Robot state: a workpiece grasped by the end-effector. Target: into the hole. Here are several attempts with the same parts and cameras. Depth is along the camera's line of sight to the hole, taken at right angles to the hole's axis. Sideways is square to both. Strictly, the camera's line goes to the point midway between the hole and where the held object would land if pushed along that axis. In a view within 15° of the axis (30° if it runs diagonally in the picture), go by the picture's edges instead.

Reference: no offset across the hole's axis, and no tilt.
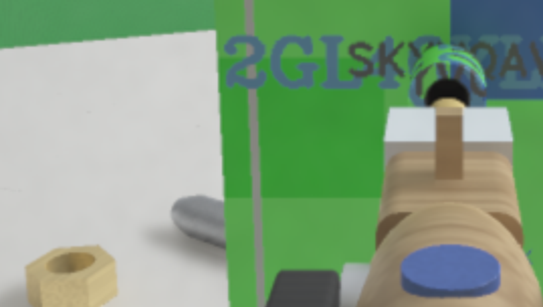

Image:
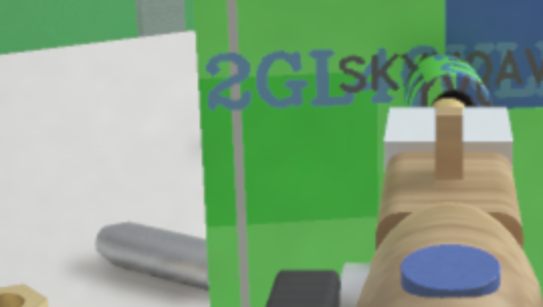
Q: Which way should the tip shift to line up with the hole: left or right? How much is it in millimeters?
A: right, 1 mm
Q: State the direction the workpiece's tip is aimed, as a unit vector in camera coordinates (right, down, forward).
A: [0.00, -0.21, 0.98]

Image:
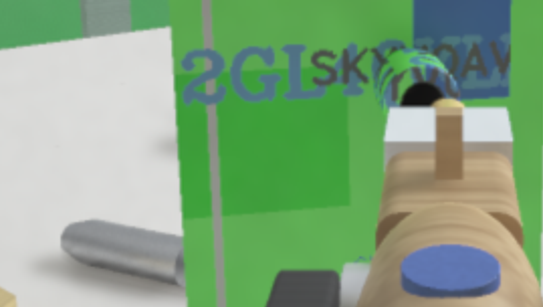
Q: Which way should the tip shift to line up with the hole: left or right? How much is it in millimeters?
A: left, 2 mm
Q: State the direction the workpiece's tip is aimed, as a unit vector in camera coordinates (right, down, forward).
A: [0.00, -0.21, 0.98]

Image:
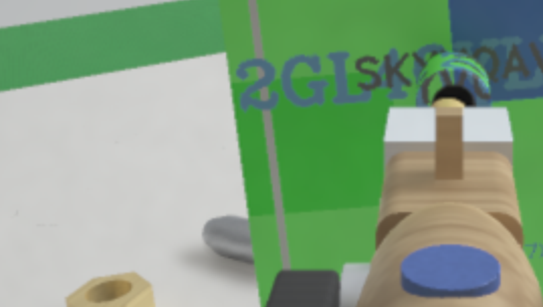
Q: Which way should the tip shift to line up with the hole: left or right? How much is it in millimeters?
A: right, 1 mm
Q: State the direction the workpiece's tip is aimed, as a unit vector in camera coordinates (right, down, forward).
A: [0.00, -0.21, 0.98]

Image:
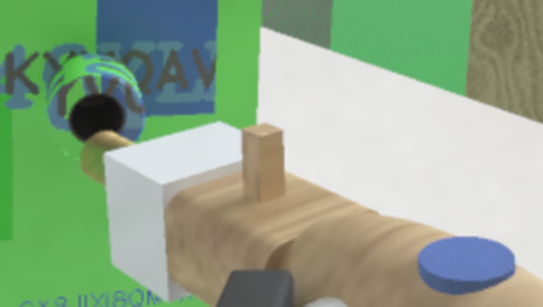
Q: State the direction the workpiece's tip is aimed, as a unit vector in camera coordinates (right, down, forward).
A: [-0.71, -0.16, 0.68]

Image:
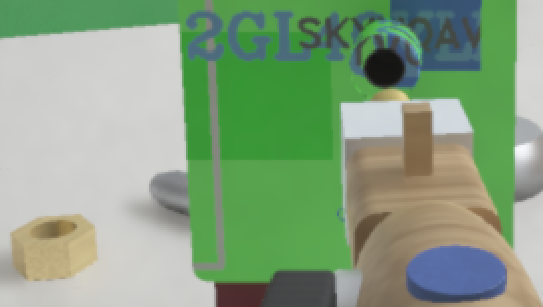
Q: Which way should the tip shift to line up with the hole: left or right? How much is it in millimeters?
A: left, 2 mm
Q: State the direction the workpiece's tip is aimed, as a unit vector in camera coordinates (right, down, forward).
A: [-0.14, -0.24, 0.96]

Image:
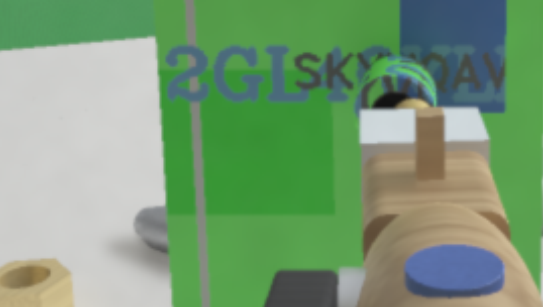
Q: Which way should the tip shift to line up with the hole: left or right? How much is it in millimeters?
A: left, 3 mm
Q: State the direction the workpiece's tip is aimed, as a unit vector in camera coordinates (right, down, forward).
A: [-0.08, -0.21, 0.97]
